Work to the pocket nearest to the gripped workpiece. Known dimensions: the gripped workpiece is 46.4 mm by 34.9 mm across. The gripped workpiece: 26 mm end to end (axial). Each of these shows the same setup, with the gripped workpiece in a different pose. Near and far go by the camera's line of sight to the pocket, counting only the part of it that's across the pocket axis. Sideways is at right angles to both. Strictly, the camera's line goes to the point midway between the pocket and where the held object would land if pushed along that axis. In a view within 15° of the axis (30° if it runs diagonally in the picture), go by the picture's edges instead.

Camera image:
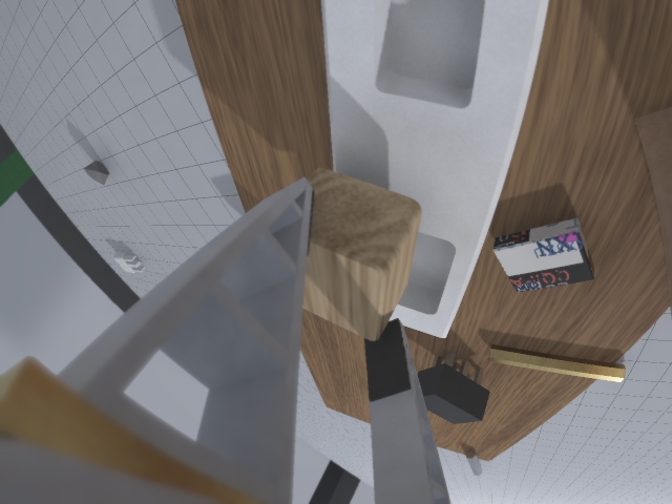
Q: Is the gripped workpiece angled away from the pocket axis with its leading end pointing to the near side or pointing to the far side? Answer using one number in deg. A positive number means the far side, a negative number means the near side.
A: -5
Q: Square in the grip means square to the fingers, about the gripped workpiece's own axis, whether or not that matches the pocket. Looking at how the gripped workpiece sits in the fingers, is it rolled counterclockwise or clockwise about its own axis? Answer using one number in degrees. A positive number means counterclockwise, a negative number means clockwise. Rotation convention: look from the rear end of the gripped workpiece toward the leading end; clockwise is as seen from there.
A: -32
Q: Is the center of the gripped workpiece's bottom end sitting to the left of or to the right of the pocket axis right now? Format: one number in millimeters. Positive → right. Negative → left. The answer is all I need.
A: -17.1
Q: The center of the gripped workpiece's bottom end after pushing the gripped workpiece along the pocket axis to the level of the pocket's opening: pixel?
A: (372, 219)

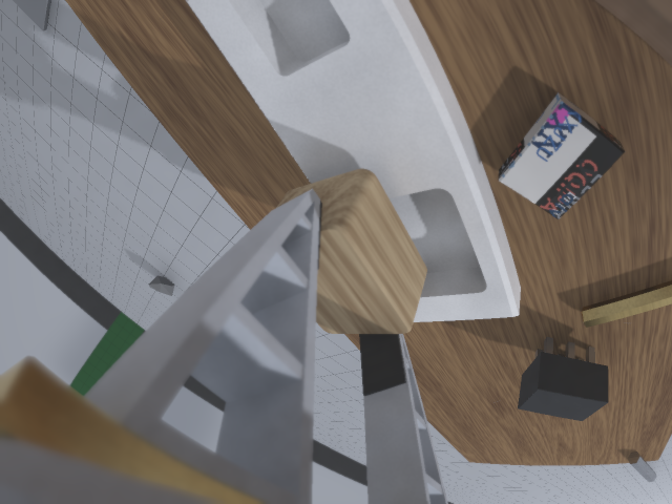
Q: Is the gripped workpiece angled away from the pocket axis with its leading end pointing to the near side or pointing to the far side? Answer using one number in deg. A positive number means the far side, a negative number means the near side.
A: -1
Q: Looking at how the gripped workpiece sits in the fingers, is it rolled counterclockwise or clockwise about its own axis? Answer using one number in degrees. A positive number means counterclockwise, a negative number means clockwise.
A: 0
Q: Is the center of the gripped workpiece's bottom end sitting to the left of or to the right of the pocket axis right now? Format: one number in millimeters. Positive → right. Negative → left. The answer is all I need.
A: -22.5
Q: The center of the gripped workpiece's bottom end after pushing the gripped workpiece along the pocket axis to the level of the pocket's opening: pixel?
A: (361, 226)

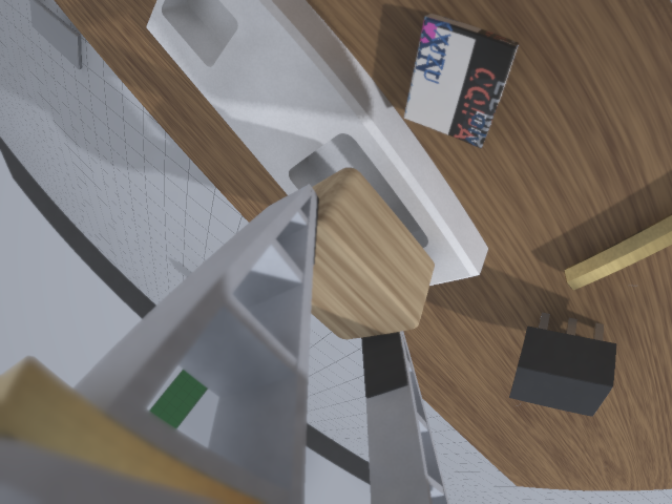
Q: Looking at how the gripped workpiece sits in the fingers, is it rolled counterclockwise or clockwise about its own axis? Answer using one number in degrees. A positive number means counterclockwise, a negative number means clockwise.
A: 12
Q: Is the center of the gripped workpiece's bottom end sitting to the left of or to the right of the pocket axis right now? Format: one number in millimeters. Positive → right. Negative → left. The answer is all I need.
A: 7.0
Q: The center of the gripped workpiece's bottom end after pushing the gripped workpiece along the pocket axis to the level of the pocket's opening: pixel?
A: (368, 222)

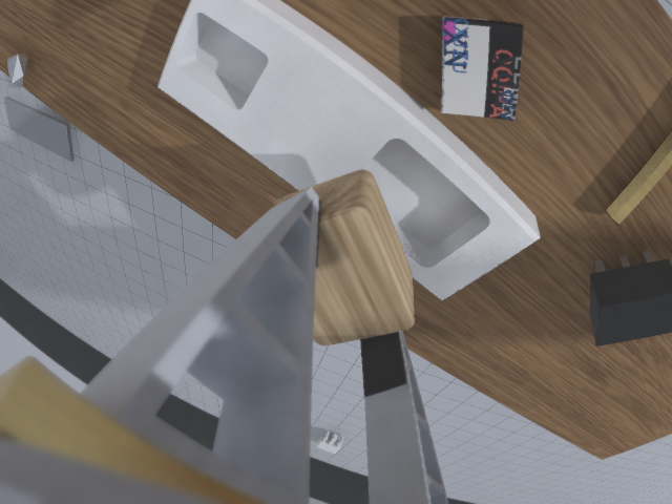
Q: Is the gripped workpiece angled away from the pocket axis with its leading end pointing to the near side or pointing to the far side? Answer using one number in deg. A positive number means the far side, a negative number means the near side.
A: 8
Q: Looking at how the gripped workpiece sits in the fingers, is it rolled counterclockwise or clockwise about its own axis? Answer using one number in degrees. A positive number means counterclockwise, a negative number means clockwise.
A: -6
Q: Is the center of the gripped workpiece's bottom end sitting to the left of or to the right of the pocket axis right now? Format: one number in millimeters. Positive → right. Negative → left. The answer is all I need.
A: -19.0
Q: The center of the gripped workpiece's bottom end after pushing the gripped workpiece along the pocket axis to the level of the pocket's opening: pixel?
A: (357, 214)

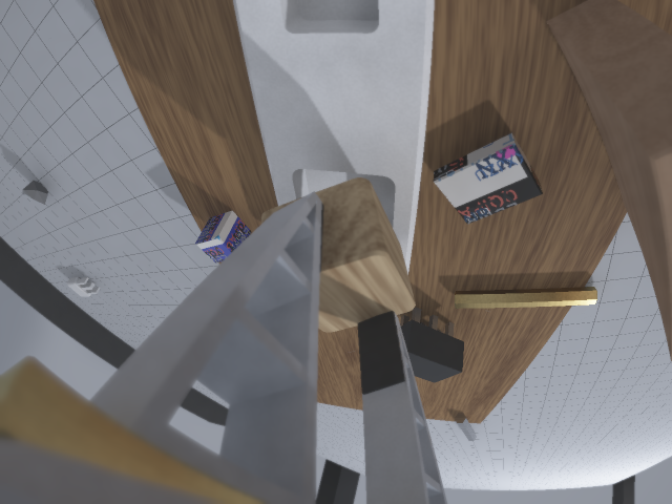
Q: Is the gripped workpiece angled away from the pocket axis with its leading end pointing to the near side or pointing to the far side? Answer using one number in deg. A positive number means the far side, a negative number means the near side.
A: -4
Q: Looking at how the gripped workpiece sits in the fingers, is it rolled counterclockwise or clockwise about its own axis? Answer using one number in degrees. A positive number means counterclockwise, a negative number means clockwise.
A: -8
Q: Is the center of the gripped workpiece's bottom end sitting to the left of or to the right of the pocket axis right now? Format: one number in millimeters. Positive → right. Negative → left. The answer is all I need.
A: -1.6
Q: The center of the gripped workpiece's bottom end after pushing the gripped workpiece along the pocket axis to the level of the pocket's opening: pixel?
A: (345, 206)
